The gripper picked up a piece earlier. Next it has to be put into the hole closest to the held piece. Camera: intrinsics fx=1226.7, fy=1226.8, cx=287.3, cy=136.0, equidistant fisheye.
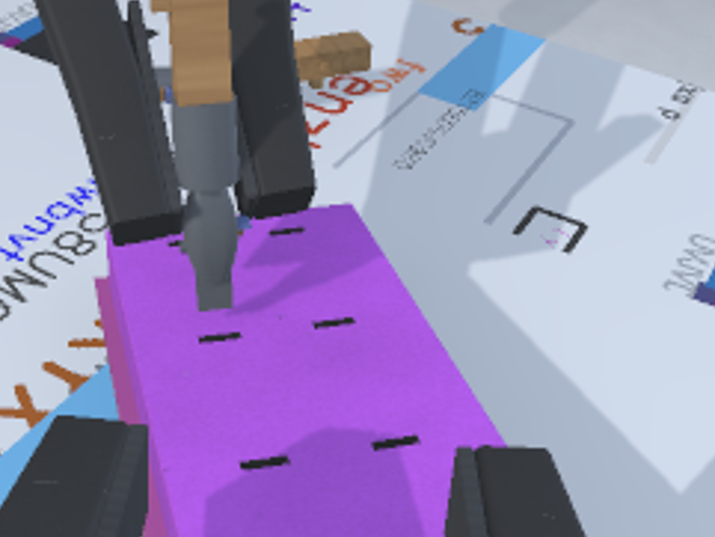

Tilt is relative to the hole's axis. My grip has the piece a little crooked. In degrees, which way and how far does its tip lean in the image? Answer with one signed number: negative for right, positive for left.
-1.6°

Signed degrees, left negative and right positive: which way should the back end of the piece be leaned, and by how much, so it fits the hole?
+1.6°

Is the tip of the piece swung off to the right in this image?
Yes.

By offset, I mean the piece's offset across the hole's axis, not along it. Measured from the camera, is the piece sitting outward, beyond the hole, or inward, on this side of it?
Outward

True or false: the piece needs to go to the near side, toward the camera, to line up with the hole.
True

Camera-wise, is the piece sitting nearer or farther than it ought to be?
farther
